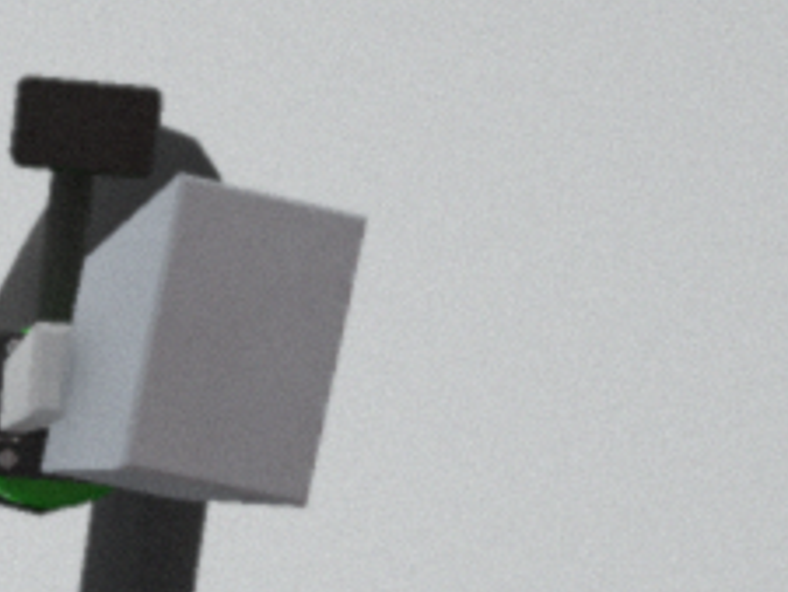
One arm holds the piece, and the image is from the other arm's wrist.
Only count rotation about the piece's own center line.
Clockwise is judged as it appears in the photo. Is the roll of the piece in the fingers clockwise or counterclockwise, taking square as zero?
clockwise

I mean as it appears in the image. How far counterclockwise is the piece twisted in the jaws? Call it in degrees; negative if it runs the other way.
-7
